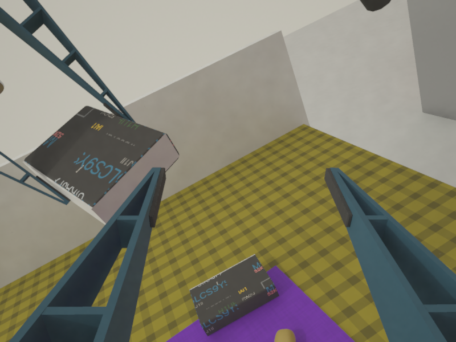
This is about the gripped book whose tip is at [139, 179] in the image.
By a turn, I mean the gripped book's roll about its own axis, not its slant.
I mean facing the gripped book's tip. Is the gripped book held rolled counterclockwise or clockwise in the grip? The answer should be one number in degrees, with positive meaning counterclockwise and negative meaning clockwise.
-6
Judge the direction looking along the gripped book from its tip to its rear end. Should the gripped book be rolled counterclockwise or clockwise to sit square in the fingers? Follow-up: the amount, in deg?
Counterclockwise, 6°
